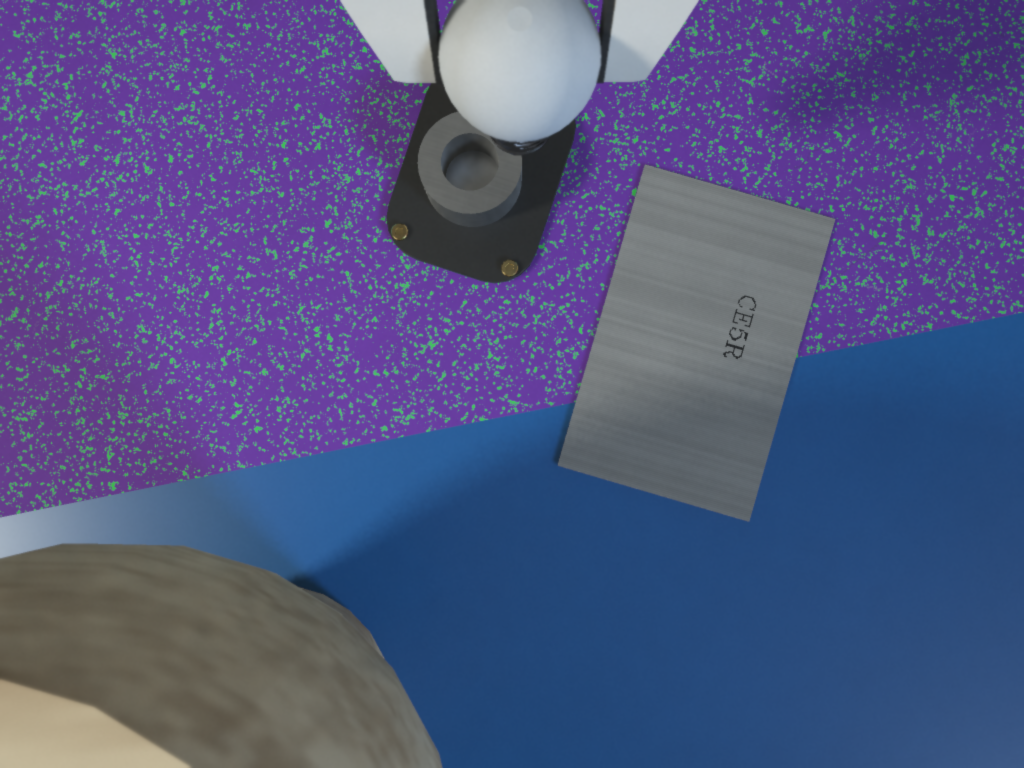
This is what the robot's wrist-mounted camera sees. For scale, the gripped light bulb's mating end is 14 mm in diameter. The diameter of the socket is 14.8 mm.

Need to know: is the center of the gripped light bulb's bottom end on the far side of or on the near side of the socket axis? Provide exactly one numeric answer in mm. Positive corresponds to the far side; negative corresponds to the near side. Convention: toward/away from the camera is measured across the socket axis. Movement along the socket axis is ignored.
-7
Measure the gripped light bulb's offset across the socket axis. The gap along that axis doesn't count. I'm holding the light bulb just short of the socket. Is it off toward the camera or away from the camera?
It's off toward the camera.
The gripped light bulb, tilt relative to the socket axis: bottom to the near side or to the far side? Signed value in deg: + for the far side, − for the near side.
0
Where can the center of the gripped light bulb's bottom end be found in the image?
[519, 122]
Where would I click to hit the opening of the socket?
[469, 161]
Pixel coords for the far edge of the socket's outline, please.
[466, 133]
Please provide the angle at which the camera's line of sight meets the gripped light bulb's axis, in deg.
20
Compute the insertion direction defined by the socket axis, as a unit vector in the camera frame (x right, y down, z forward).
[0.01, 0.03, 1.00]
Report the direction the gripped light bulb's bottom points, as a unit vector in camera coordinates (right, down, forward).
[0.01, 0.03, 1.00]
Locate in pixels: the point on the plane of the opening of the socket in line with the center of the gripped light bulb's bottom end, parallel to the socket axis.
[519, 184]
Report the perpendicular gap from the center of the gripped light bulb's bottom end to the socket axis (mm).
14
